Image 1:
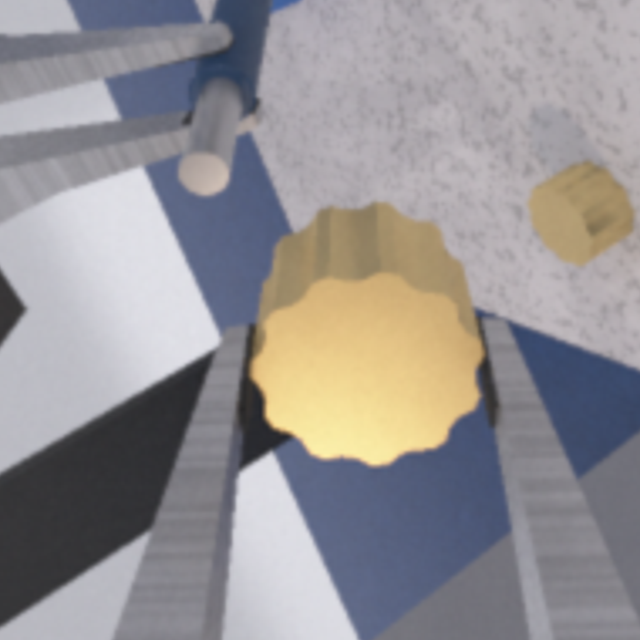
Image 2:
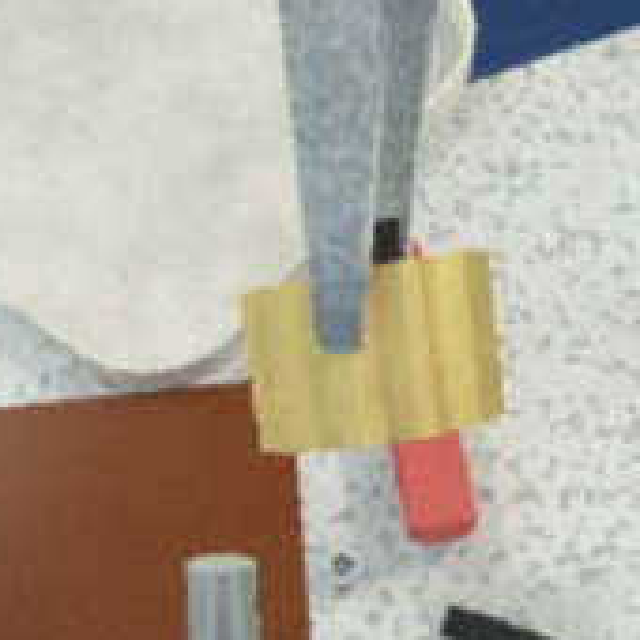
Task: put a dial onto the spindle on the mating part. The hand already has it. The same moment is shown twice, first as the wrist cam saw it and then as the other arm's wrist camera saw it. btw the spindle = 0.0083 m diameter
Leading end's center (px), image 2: [380, 430]
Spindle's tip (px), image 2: [221, 563]
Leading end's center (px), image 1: [364, 291]

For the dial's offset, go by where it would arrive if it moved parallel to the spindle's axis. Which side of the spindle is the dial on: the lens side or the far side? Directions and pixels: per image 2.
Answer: the far side
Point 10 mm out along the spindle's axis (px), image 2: [218, 481]
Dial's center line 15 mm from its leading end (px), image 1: [366, 347]
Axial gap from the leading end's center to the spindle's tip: 13 mm

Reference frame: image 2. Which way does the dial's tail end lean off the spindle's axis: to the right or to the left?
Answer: Left

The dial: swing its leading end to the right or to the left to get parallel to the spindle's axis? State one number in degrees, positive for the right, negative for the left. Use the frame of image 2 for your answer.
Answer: -8

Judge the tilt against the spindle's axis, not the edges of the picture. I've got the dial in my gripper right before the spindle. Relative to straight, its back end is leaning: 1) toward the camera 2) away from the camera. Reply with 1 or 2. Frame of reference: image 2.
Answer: 2

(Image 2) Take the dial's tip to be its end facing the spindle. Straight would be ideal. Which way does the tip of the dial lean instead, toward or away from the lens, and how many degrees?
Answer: Toward the lens, 2°
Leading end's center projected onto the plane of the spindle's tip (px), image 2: [379, 521]

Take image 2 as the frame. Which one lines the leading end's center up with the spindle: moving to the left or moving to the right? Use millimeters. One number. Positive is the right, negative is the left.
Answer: -20

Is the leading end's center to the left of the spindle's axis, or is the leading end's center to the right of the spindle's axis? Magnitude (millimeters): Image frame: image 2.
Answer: 20 mm right
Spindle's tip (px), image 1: [203, 174]
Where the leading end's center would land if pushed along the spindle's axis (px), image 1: [363, 243]
